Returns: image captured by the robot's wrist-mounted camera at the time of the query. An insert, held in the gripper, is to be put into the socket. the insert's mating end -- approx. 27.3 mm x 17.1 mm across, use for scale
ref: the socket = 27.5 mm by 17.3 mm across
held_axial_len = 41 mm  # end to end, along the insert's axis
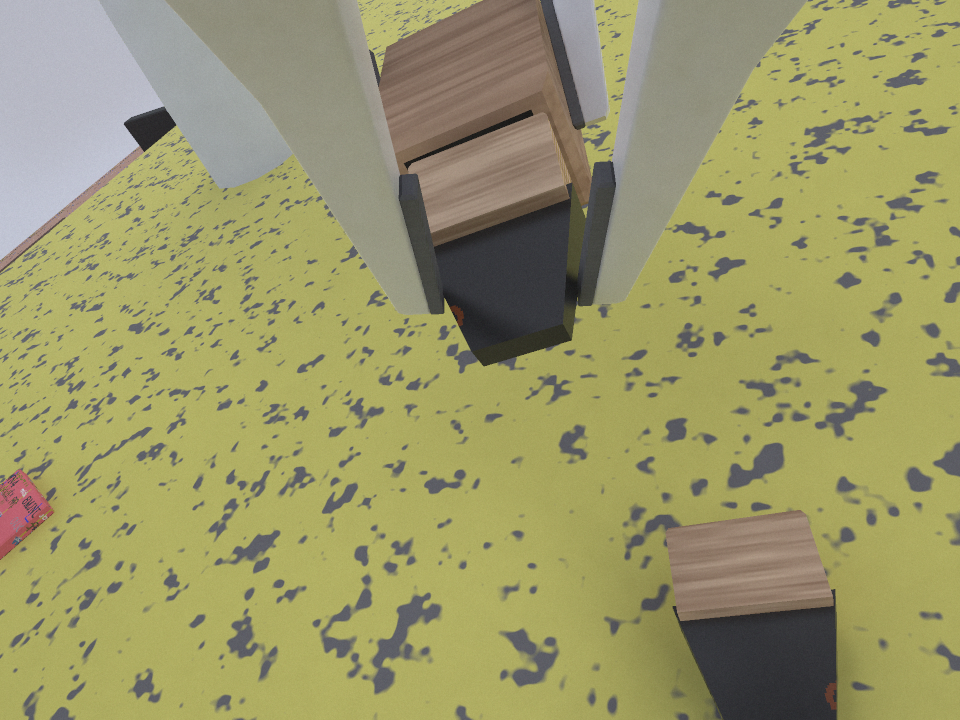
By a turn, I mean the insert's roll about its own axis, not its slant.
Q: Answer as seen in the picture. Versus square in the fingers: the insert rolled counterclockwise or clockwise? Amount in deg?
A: 18 degrees counterclockwise
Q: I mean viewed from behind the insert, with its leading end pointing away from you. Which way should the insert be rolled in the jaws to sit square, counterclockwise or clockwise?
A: Clockwise
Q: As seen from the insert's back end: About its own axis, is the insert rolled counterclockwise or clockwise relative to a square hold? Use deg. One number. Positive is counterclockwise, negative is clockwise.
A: 18
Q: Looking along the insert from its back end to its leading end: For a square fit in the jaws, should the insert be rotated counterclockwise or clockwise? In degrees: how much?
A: 18 degrees clockwise
